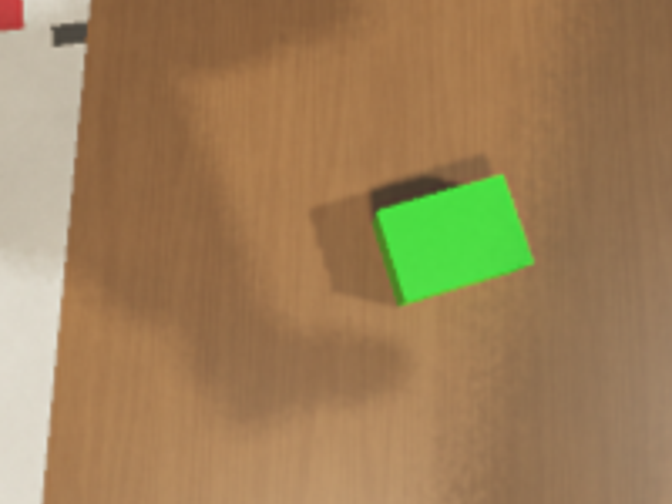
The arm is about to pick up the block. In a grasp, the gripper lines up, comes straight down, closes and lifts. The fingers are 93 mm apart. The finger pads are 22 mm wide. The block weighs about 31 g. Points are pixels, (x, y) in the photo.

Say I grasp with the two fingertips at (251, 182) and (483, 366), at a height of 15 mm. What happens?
It slips out as the fingers close.
